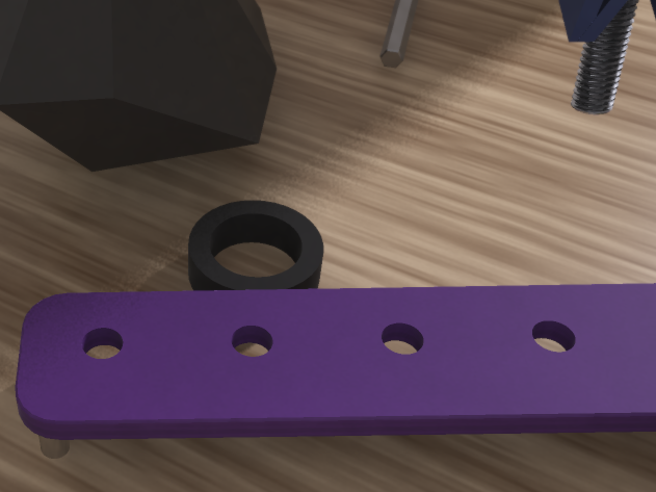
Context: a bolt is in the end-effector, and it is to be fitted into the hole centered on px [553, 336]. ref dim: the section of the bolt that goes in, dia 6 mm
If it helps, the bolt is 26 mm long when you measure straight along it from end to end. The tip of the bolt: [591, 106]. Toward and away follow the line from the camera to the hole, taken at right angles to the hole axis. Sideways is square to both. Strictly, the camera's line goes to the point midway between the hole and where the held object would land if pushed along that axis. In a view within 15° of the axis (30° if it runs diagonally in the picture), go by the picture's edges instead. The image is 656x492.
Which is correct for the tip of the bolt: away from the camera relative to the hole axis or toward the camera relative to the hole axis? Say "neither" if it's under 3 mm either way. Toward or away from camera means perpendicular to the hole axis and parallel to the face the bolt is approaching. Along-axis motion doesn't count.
away
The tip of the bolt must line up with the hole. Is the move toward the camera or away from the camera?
toward
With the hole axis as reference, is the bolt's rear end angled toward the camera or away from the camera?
away
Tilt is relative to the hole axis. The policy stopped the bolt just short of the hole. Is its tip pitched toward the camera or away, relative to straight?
Its tip is pitched toward the camera.
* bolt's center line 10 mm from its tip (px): [605, 42]
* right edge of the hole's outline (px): [575, 343]
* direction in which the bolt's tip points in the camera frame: [0.05, 0.82, 0.57]
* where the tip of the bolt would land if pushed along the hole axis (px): [527, 287]
